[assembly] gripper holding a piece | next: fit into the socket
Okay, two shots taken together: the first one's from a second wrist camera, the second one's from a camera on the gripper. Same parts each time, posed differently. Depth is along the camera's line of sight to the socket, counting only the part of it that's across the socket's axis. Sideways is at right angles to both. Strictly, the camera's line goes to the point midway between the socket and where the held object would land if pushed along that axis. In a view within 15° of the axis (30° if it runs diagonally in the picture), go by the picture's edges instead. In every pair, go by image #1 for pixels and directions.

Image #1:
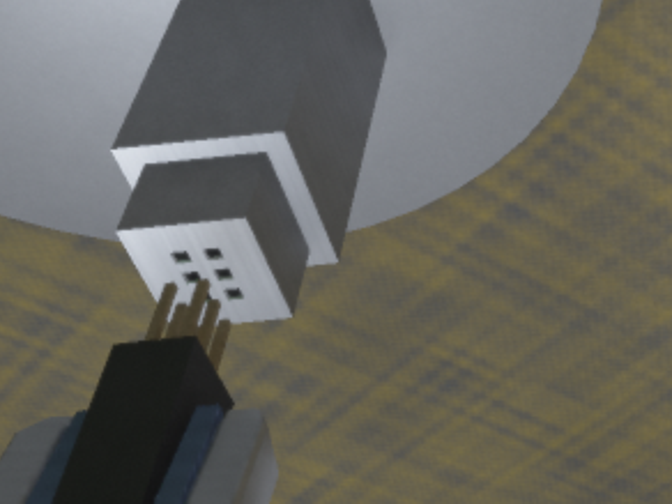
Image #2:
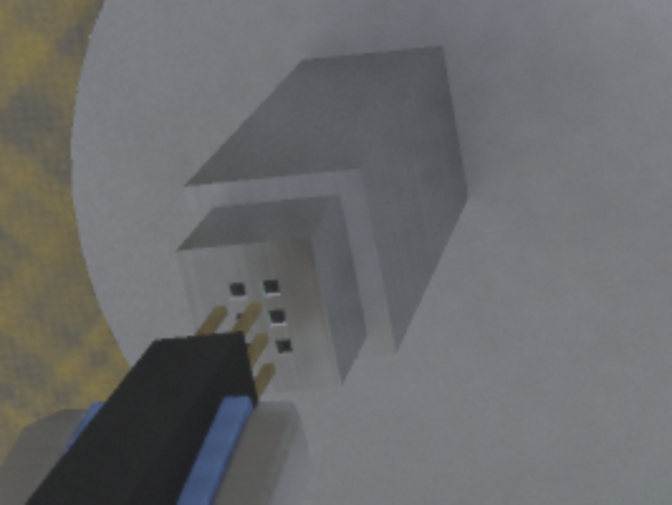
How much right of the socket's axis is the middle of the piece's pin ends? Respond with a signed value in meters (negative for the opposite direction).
0.000

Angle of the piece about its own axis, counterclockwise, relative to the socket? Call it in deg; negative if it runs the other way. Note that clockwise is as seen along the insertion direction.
0

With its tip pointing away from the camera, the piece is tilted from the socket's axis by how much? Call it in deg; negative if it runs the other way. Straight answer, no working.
0

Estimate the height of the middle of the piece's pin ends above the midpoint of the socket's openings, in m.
0.003 m

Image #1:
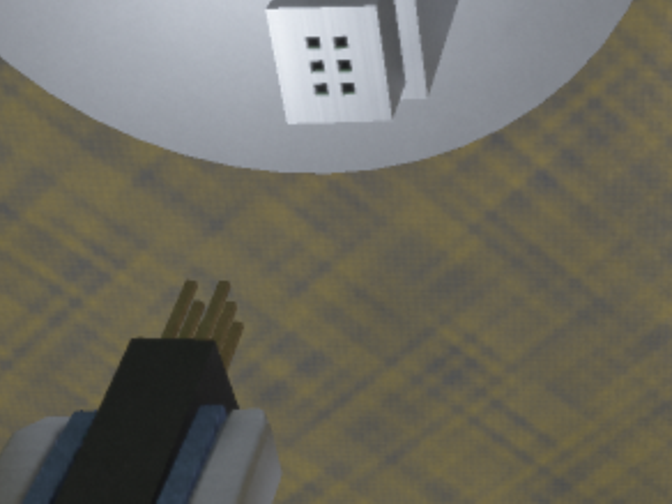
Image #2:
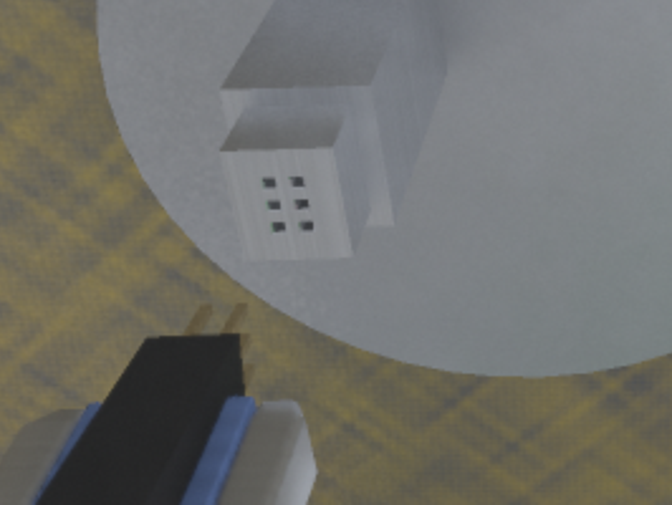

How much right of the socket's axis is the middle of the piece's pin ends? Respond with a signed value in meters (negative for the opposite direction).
0.000

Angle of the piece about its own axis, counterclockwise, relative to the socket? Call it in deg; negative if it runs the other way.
-2

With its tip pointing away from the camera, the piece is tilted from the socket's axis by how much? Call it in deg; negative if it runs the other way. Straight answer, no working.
-11

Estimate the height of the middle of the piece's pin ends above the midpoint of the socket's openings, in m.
0.024 m

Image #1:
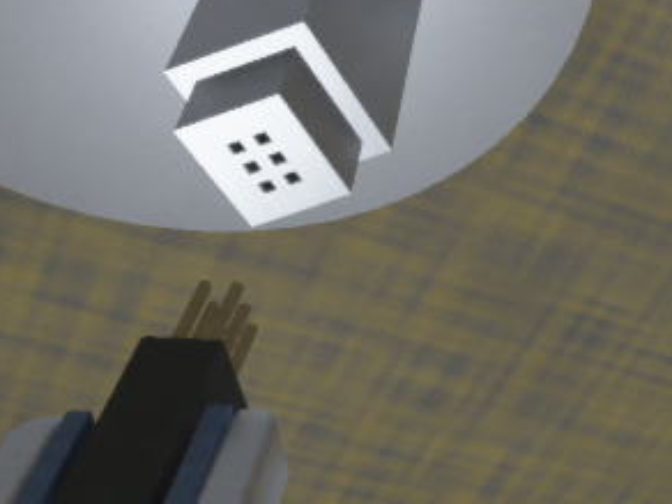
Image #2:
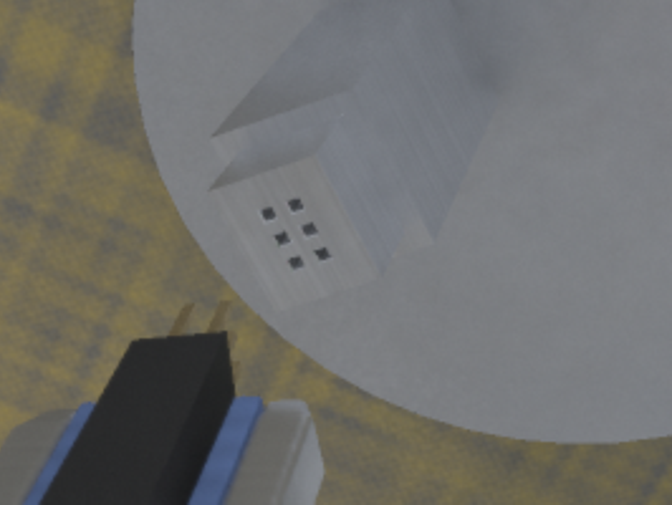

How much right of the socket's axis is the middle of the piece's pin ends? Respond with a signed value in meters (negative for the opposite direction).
0.001

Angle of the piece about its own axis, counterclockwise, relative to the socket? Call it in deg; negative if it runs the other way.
-20

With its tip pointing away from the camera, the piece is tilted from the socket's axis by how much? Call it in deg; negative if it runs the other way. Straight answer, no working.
-6

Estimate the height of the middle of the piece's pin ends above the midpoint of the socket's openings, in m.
0.015 m

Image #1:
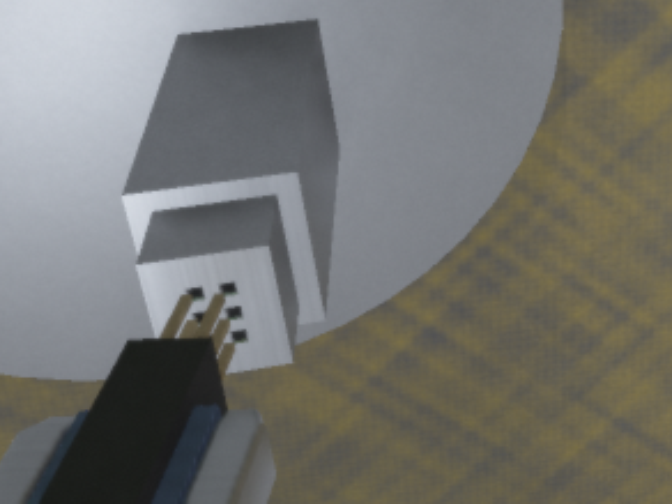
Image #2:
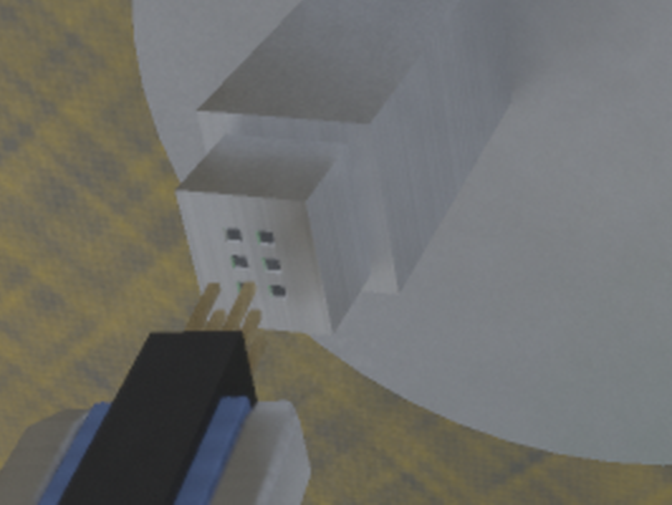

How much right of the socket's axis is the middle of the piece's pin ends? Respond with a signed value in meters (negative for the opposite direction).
-0.001

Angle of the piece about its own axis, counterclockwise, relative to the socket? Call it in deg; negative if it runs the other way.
-1

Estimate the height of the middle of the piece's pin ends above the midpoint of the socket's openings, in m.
0.003 m

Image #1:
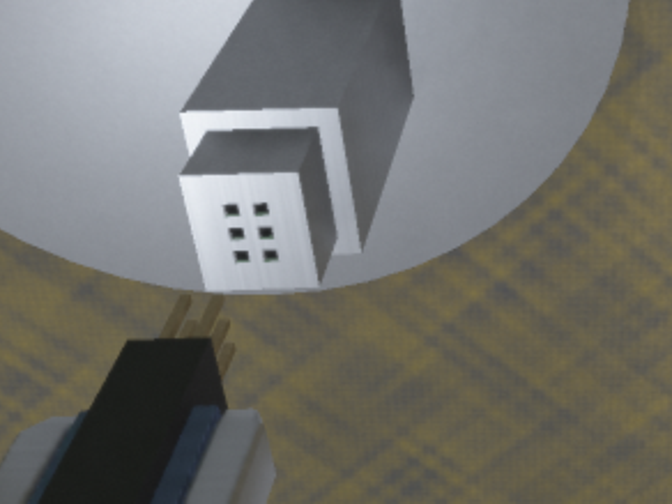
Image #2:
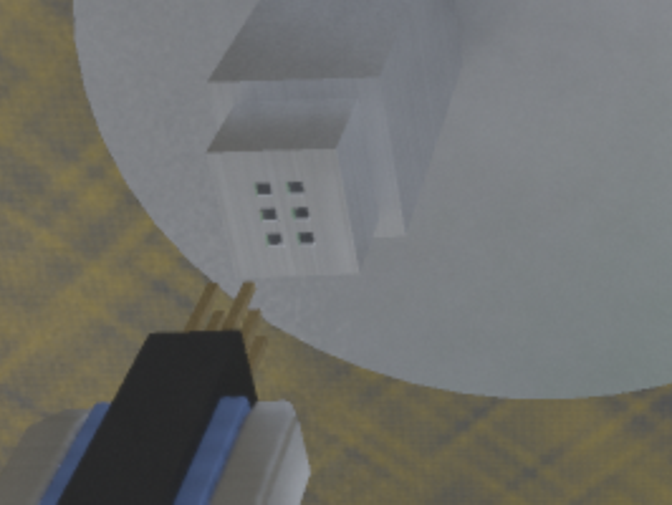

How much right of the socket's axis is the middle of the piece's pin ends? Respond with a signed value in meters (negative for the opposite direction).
0.000

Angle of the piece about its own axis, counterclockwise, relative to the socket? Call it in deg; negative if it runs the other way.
0

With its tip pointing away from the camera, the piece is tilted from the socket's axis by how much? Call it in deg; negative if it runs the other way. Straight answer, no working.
0

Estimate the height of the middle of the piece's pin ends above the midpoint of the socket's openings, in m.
0.011 m

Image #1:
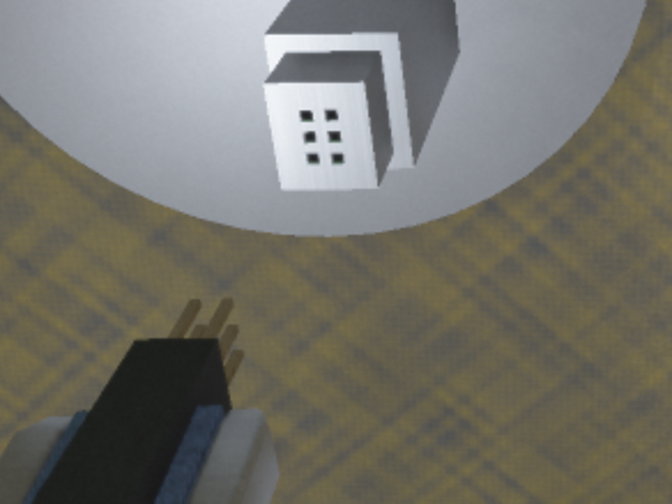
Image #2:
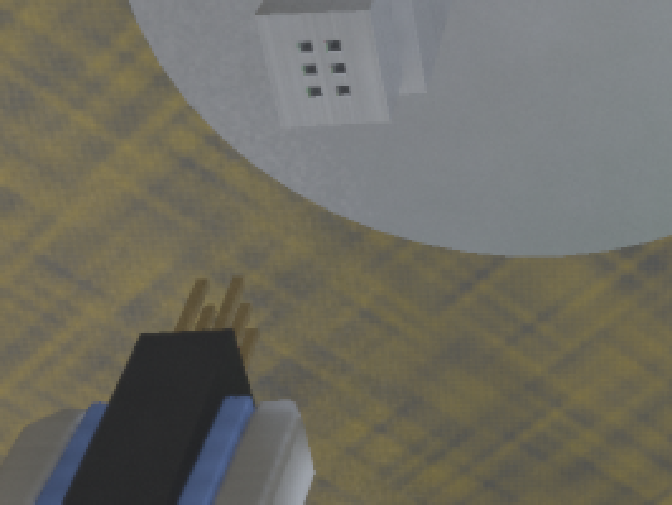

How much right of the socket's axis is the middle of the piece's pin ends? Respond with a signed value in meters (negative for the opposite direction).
0.000

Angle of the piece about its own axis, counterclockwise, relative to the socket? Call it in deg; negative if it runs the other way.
0

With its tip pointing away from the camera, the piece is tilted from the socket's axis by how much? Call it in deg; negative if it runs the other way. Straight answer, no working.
0

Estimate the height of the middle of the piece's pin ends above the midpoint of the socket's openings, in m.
0.029 m
